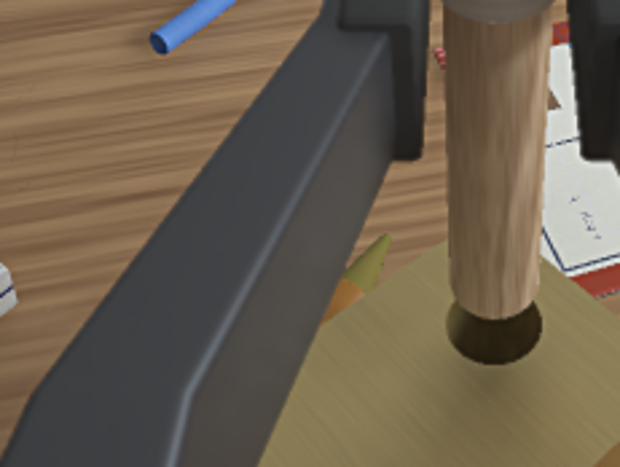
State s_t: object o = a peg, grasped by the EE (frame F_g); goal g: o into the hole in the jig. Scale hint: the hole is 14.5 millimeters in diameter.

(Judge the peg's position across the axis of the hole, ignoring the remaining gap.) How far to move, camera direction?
0.9 mm away from the camera.
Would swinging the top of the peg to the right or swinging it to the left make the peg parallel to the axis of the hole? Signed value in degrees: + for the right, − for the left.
0
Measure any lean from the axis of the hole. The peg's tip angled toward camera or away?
away
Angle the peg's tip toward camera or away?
toward
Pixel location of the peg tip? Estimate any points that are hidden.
(494, 278)
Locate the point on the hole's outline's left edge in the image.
(445, 322)
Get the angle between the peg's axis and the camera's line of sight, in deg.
34
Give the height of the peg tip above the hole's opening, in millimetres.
10.6
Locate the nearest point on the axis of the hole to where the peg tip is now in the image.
(494, 272)
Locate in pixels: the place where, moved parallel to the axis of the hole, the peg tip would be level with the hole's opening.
(494, 328)
